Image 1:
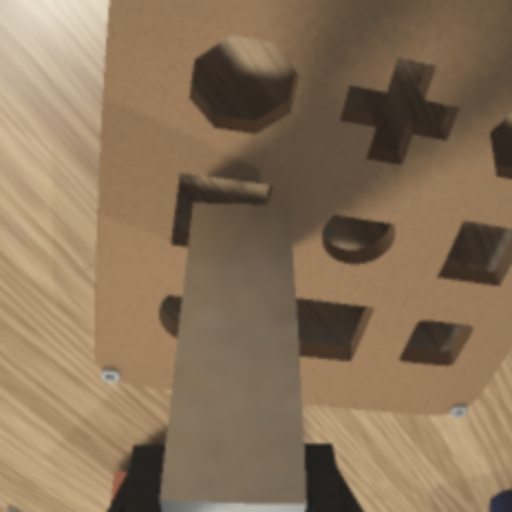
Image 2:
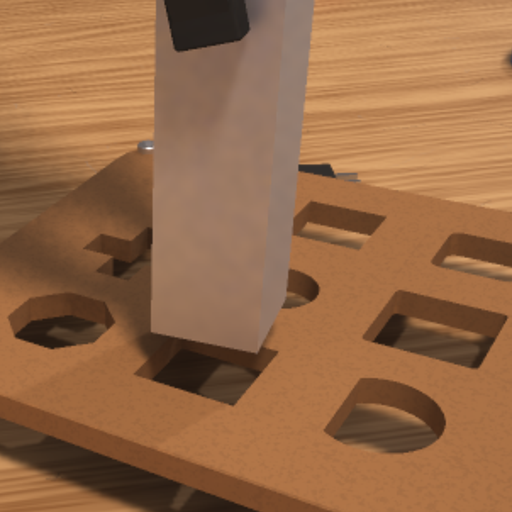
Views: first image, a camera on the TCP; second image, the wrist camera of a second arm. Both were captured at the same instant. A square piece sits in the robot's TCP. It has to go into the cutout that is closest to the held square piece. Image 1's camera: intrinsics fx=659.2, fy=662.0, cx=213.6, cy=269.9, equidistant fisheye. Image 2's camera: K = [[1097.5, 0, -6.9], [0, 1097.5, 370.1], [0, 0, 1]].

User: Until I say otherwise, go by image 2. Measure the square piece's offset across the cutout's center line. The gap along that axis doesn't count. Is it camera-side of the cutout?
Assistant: No.
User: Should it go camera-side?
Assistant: Yes.
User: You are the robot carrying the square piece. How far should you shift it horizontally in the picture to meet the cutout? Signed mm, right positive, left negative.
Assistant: -2 mm
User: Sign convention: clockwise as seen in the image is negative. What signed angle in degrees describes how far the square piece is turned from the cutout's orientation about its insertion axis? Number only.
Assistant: 8
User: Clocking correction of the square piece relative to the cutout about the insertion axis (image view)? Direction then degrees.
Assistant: CW 8 deg
